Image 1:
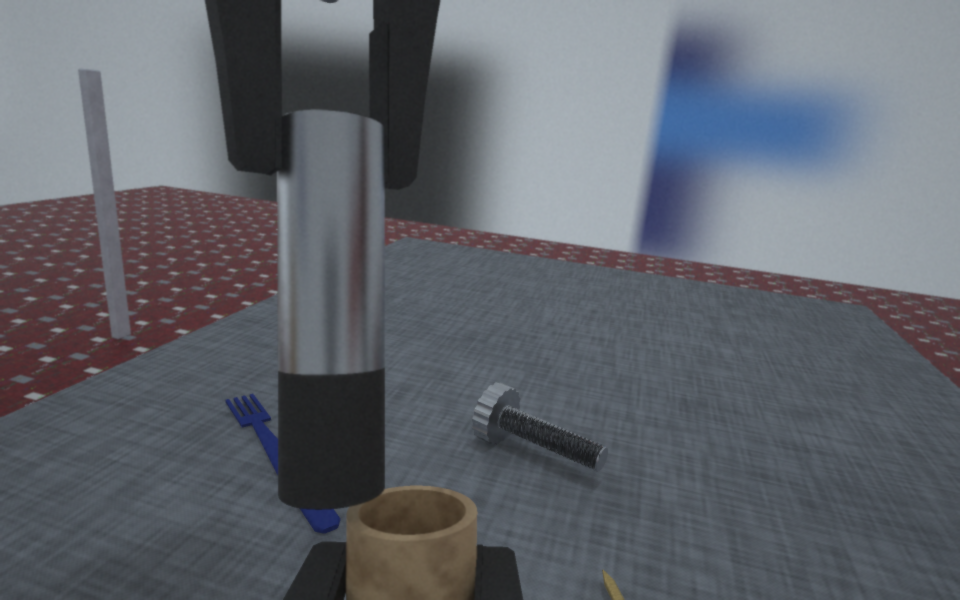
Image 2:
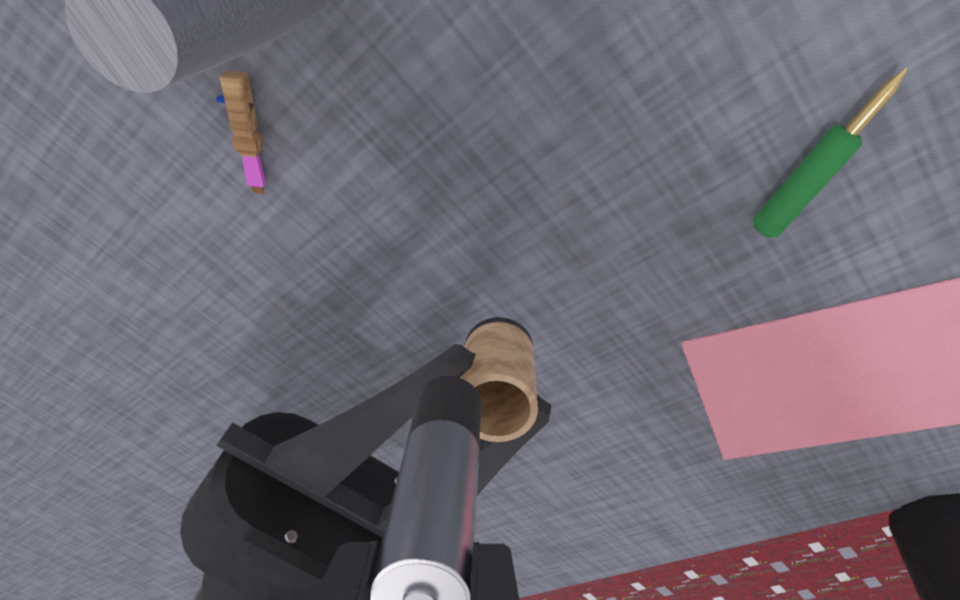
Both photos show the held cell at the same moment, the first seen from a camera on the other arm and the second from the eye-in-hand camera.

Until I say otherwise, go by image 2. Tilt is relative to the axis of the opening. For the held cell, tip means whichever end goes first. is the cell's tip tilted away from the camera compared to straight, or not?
yes

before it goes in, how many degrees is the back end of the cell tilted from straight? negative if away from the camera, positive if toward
+3°

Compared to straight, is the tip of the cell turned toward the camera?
No

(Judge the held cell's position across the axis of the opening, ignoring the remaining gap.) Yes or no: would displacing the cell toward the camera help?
No

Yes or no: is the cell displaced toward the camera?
Yes

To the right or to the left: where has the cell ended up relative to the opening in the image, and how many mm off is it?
To the left, 13.8 mm
